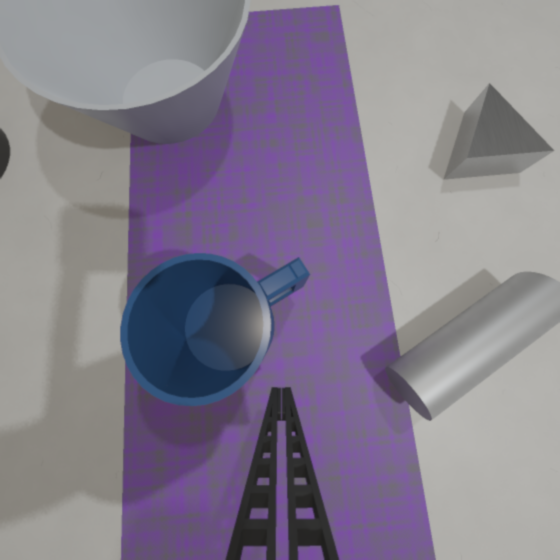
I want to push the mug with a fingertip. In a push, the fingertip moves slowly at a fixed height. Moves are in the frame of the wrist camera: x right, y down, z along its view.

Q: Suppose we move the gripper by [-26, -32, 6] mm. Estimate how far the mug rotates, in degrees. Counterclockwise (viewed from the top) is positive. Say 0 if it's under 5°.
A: 0
